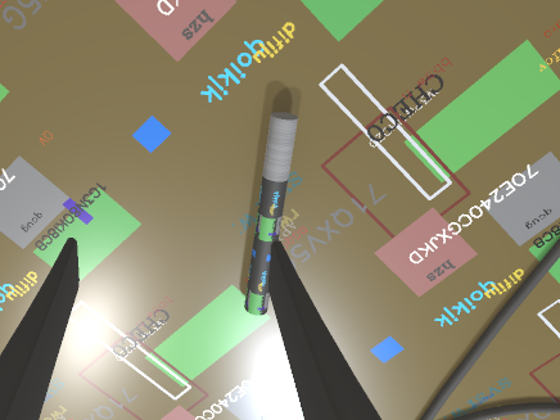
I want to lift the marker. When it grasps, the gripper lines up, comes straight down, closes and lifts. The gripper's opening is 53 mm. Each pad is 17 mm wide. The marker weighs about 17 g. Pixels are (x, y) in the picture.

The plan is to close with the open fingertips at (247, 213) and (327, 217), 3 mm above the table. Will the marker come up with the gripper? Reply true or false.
true
